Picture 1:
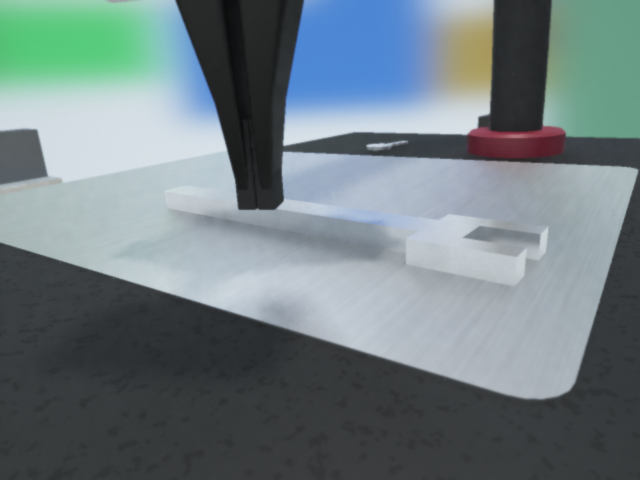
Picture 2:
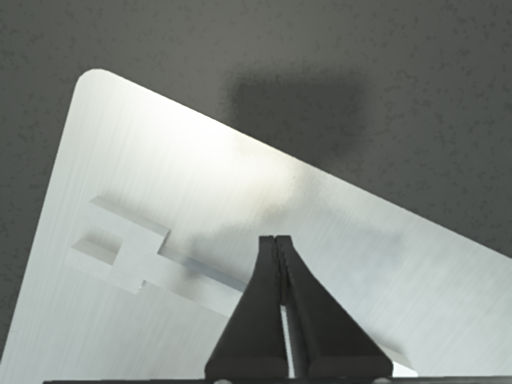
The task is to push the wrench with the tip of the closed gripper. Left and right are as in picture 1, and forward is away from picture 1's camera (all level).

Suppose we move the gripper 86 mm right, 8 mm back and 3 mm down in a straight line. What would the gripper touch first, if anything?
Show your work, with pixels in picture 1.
Path of the gripper's tip: (261, 205) to (472, 206)
Height above the table: 26 mm to 23 mm
Nothing is in the way.
Answer: Nothing
